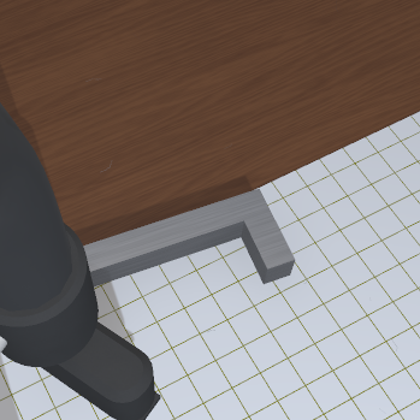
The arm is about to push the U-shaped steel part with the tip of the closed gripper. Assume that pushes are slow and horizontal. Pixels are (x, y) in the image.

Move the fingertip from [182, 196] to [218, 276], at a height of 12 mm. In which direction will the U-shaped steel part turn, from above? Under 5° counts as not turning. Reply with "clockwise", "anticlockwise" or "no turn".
clockwise
